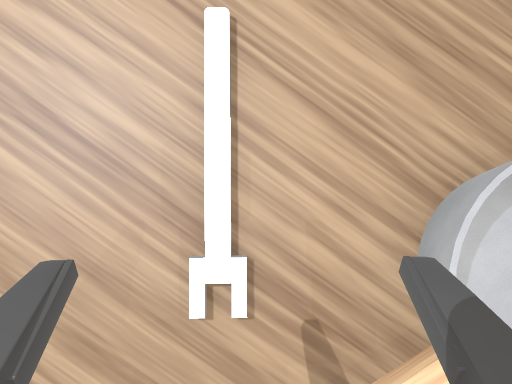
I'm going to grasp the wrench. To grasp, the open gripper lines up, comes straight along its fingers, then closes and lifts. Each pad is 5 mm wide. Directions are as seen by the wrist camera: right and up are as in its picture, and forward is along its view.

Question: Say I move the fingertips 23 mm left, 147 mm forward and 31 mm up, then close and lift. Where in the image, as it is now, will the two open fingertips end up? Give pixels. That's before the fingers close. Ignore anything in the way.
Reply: (147, 169) and (274, 168)

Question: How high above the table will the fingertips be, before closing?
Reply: 6 mm

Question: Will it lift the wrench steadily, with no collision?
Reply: Yes.

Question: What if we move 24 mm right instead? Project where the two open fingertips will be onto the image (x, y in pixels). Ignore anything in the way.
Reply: (183, 266) and (503, 263)

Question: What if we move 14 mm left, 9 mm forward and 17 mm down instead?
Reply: (37, 327) and (333, 322)

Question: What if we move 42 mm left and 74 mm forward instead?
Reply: (52, 233) and (235, 232)

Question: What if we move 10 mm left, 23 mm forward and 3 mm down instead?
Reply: (76, 262) and (336, 259)
